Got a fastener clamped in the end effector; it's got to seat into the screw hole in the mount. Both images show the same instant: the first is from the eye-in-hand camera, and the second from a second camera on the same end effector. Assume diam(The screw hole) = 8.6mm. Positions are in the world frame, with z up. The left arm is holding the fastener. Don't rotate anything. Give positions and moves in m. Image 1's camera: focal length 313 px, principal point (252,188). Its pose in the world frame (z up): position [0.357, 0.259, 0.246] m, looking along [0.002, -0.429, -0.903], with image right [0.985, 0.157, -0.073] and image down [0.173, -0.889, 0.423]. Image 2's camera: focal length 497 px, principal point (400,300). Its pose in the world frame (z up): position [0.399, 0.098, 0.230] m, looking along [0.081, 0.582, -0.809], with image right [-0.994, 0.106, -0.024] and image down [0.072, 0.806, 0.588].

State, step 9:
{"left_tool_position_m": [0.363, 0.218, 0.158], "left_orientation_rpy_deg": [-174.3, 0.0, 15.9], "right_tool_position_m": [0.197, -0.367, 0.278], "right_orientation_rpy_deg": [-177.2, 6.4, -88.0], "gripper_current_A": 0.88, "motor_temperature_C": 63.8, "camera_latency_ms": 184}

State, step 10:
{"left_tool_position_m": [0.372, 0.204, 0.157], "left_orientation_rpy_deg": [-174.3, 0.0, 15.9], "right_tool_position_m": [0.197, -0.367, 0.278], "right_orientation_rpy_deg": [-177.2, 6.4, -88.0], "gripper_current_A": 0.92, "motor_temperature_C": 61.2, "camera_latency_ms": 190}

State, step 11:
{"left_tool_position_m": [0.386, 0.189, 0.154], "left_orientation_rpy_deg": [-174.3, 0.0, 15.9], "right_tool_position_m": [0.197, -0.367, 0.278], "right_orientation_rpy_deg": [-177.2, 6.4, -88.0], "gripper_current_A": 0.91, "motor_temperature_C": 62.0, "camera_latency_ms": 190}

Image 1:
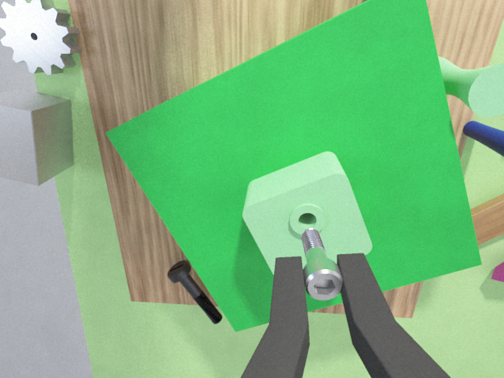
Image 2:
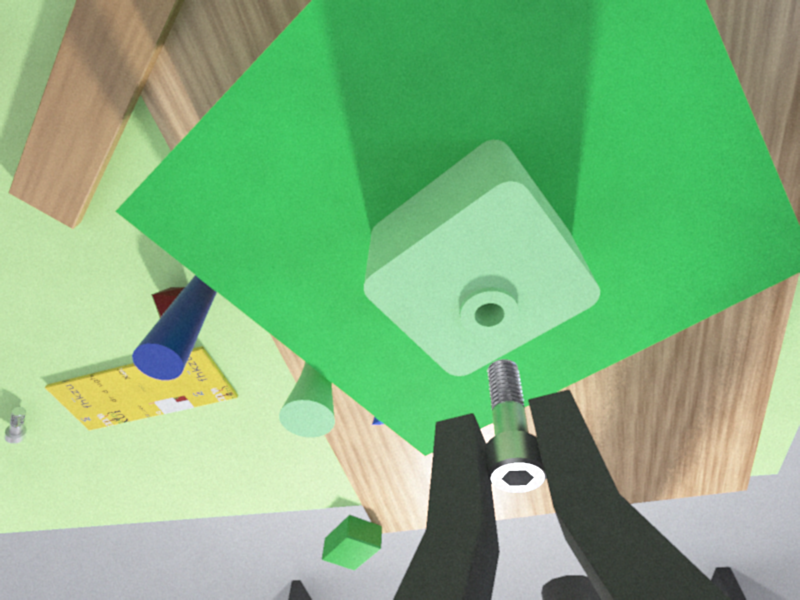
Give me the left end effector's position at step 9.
[0.363, 0.218, 0.158]

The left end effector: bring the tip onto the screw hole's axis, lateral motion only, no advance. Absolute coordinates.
[0.387, 0.186, 0.154]

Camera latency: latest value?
190 ms
